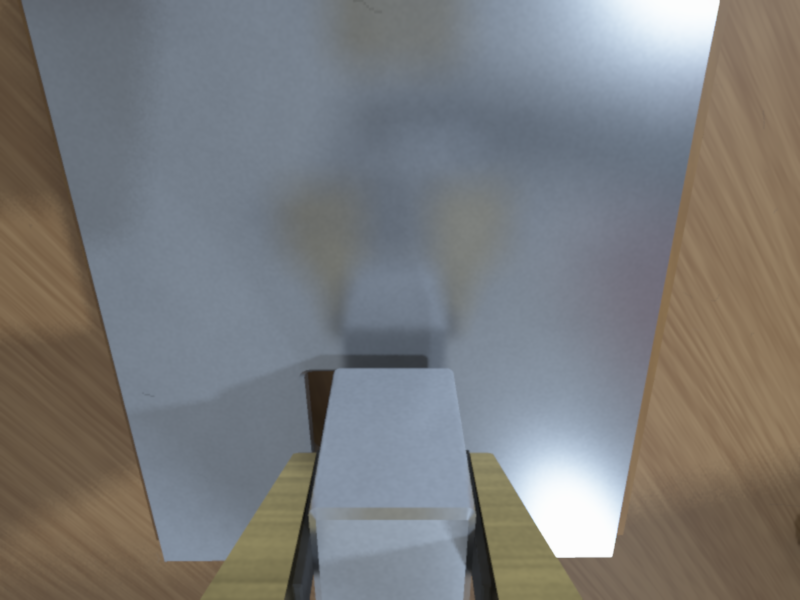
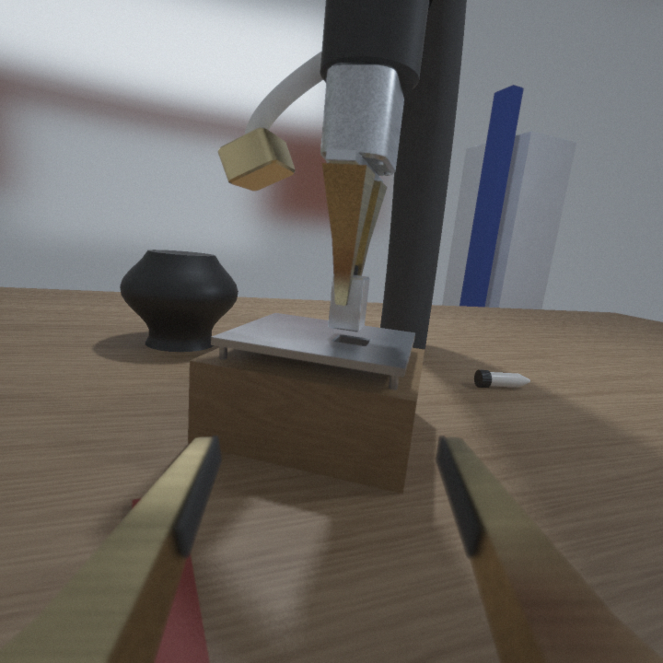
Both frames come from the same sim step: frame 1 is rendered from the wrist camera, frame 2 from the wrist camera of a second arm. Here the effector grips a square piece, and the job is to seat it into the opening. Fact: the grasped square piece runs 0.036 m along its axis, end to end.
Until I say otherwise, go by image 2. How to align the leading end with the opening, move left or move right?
right
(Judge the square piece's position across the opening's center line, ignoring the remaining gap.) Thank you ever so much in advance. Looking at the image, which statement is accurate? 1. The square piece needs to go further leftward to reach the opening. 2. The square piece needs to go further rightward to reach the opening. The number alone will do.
2
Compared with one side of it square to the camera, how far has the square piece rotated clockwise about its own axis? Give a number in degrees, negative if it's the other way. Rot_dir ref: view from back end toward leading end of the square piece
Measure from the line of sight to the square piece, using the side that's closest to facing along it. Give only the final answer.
12
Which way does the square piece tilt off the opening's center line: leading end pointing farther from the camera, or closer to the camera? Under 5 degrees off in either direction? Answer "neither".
neither
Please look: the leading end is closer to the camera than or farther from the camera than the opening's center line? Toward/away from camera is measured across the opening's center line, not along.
farther
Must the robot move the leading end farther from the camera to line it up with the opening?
no
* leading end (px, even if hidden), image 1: (393, 414)
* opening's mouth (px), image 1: (361, 419)
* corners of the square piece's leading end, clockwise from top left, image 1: (340, 370), (447, 370), (443, 455), (344, 455)
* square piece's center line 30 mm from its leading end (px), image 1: (392, 541)
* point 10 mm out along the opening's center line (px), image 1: (358, 451)
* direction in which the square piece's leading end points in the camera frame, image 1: [0.00, -0.43, 0.90]
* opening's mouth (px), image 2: (351, 340)
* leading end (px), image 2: (346, 327)
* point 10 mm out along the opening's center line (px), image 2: (353, 325)
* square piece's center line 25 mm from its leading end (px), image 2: (350, 291)
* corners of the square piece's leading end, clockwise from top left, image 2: (329, 327), (336, 323), (362, 326), (357, 332)
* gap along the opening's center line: 6.7 mm
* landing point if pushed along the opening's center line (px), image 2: (345, 336)
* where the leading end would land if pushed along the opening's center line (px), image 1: (394, 393)
